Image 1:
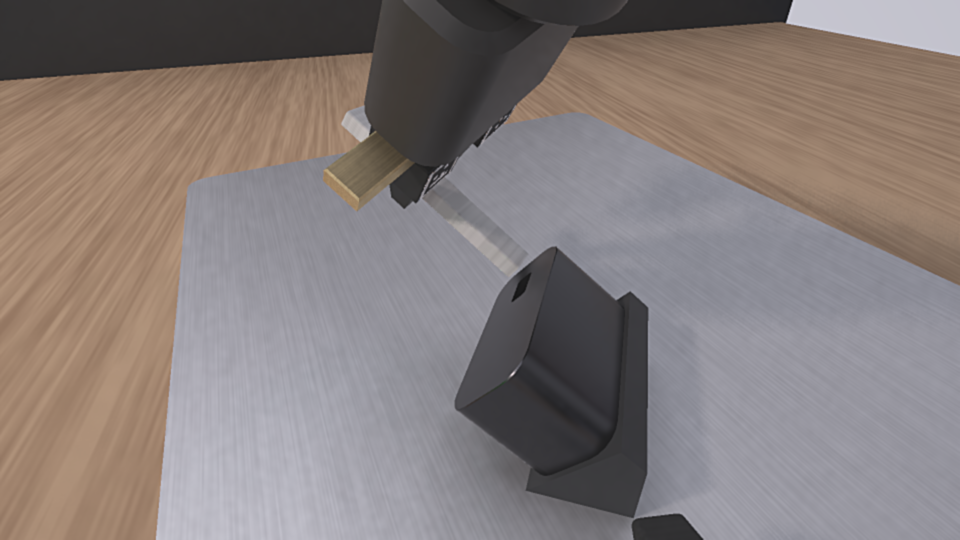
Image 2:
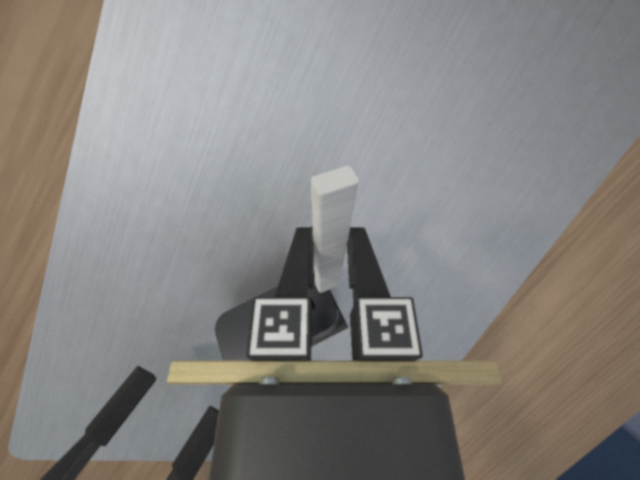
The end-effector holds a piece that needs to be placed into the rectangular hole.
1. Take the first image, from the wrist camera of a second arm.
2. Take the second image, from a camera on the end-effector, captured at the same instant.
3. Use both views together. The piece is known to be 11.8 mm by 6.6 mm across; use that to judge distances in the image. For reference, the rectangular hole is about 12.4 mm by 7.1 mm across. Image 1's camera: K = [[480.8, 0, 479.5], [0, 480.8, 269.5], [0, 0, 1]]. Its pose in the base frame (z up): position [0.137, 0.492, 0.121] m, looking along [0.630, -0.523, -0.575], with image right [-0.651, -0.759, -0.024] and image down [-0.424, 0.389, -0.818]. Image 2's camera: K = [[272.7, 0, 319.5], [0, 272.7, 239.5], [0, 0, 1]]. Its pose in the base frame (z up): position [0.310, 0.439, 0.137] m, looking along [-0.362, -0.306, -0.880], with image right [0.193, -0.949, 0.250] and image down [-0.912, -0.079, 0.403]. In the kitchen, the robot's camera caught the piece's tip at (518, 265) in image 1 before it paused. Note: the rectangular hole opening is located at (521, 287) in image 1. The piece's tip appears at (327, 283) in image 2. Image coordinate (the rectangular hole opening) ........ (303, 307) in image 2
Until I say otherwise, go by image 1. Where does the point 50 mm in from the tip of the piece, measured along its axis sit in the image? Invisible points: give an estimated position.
(417, 172)

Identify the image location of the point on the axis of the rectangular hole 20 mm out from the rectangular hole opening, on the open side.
(476, 248)

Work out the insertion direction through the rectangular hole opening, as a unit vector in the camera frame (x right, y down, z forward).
[0.75, 0.64, 0.19]

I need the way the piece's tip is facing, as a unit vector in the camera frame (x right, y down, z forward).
[0.74, 0.67, 0.02]

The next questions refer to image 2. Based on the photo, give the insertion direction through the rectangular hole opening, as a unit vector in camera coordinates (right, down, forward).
[0.11, 0.36, 0.93]

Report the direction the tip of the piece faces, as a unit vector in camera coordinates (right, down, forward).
[0.00, 0.48, 0.88]

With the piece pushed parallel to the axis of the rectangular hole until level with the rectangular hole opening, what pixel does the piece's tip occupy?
(327, 284)

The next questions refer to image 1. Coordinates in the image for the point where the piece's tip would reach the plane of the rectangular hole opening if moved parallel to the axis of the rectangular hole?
(521, 267)

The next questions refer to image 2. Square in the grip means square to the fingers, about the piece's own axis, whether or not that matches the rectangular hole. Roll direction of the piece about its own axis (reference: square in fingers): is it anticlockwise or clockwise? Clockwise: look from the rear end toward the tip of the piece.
anticlockwise

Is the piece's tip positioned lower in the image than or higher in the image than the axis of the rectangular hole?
higher

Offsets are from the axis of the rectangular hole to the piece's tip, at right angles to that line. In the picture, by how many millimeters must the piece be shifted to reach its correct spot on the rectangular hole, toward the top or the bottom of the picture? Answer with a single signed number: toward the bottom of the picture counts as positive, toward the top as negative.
+12.0 mm

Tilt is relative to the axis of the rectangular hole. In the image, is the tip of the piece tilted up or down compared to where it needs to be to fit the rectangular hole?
down

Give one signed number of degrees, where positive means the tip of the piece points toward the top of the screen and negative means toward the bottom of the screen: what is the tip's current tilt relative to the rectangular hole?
-8

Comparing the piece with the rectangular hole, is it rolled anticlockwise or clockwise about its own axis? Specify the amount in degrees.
clockwise, 2°

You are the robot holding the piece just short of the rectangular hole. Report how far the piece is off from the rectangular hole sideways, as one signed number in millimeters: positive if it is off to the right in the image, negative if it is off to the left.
+12.8 mm

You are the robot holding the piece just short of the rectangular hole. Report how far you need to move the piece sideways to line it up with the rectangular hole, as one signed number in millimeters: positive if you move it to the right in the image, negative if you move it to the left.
-12.8 mm

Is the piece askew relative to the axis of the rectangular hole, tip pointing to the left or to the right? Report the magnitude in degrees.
left, 6°

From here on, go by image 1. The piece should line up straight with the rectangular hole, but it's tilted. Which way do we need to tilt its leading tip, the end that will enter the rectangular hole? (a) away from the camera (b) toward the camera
a

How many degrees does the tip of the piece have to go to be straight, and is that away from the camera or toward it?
10°, away from the camera

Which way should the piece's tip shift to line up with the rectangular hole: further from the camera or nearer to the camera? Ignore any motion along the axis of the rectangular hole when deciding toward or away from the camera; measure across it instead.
nearer

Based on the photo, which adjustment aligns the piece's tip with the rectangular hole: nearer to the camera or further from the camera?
nearer
